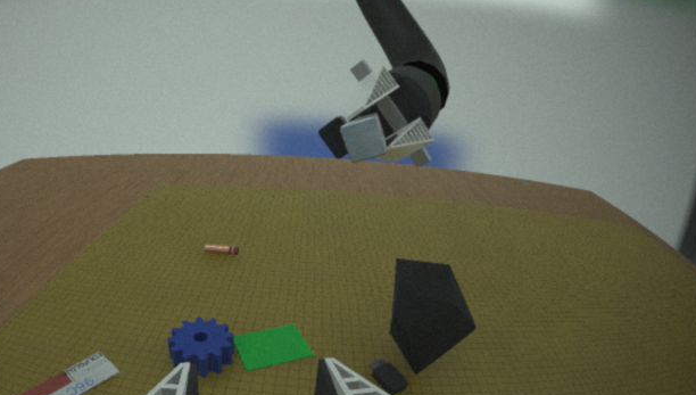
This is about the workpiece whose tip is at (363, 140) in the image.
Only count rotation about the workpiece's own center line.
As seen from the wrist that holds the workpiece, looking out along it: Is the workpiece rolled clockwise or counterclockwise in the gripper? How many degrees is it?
counterclockwise, 17 degrees

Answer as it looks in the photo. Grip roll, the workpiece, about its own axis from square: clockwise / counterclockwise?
clockwise

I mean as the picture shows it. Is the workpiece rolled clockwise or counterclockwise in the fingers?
clockwise

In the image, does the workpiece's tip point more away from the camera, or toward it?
toward
